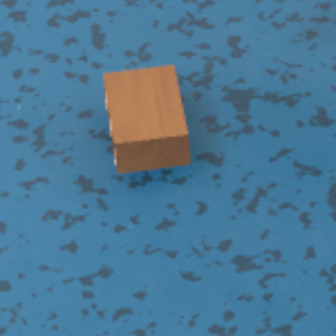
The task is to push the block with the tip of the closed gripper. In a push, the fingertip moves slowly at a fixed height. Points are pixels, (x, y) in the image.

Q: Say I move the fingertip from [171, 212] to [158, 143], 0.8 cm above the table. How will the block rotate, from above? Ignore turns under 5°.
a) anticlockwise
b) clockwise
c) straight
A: c
